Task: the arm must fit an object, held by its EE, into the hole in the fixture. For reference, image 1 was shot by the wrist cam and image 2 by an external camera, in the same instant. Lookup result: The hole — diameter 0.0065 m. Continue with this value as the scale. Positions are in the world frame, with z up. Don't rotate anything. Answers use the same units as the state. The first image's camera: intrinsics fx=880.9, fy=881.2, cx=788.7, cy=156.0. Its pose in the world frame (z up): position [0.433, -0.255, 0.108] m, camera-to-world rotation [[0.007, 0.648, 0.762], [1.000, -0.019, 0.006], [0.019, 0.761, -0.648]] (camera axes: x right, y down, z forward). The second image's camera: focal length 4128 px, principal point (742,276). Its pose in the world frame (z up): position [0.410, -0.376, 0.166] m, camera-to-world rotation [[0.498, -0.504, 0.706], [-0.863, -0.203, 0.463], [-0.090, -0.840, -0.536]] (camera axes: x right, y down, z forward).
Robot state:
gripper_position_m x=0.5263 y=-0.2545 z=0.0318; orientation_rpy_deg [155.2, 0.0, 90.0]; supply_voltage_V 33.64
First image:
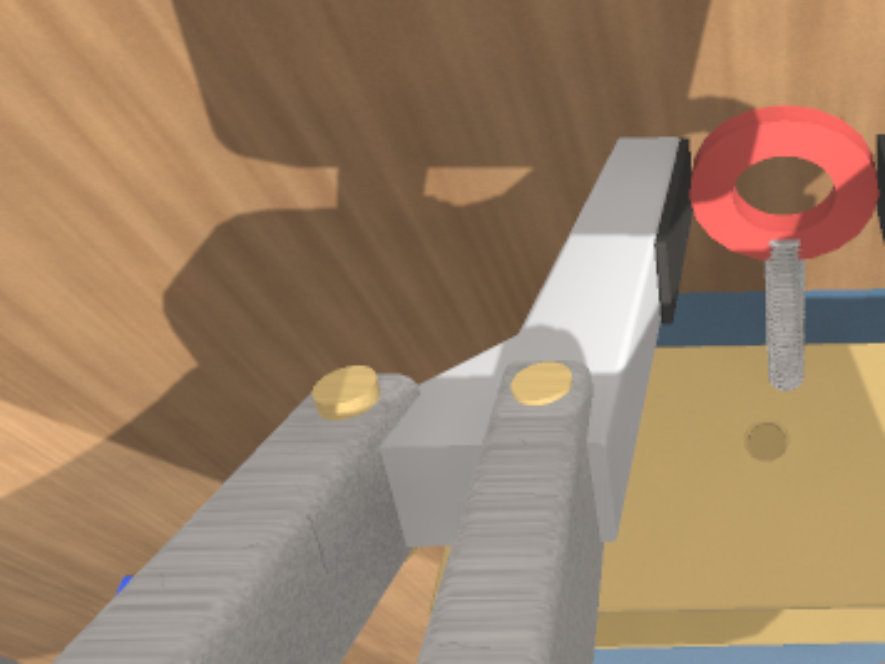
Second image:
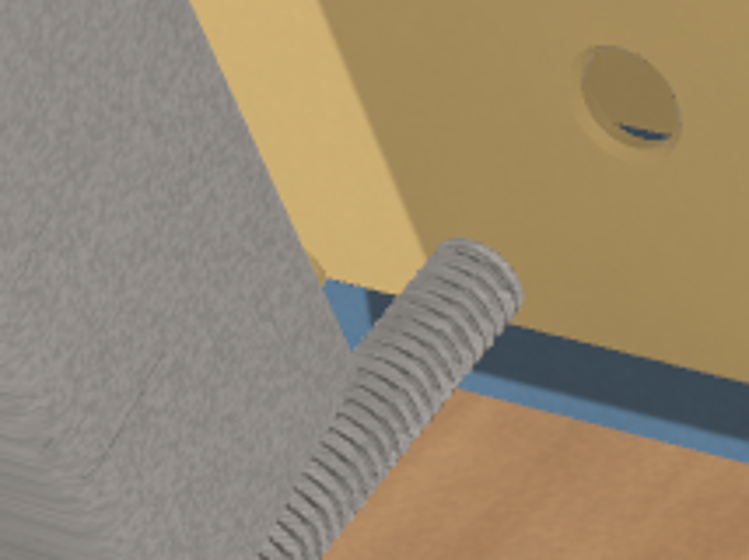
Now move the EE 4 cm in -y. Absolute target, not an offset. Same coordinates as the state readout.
x=0.5263 y=-0.2945 z=0.0318
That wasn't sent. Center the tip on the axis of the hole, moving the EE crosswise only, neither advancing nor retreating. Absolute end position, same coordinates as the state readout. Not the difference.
x=0.5263 y=-0.2580 z=0.0377
